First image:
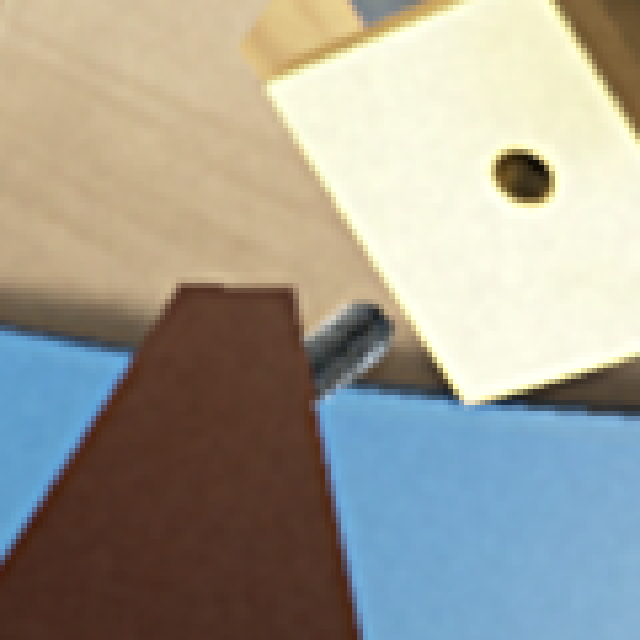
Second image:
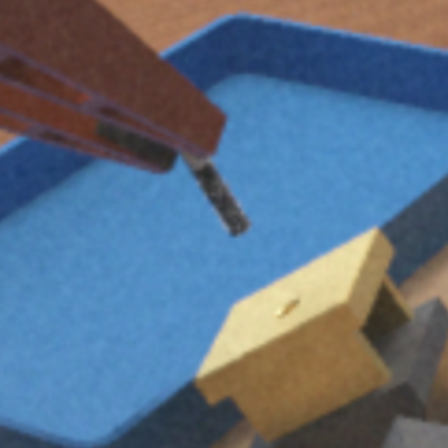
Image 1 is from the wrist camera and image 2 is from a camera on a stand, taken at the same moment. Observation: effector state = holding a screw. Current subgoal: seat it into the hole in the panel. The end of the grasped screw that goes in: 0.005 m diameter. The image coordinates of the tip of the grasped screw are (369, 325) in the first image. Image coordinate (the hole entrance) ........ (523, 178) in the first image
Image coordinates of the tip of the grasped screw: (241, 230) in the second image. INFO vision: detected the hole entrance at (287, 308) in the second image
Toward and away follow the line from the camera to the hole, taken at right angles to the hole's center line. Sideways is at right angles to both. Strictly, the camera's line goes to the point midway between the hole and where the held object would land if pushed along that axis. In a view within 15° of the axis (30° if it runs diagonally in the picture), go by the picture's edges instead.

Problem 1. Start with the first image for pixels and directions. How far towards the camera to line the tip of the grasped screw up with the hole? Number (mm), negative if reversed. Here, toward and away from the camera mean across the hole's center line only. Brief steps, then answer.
The first image: tip at (369, 325), hole at (523, 178)
The second image: tip at (241, 230), hole at (287, 308)
Let g be the gap along the axis, d the offset away from the first image's camera, and s the offset to the right in the first image
s ≈ -1.1 mm
In the first image it looks 17.7 mm out along the axis: 0.62 g + 0.79 d = 17.7
In the second image it looks 17.9 mm out along the axis: 0.96 g + 0.27 d + 0.02 s = 17.9
Solving: g = 15.9 mm, d = 9.9 mm
Answer: 9.9
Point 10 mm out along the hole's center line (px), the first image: (473, 233)
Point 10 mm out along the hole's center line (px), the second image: (257, 268)
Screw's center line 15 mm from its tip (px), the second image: (202, 169)
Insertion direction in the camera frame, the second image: [0.59, 0.76, 0.27]
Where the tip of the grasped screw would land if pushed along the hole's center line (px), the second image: (286, 291)
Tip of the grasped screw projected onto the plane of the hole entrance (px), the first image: (452, 237)
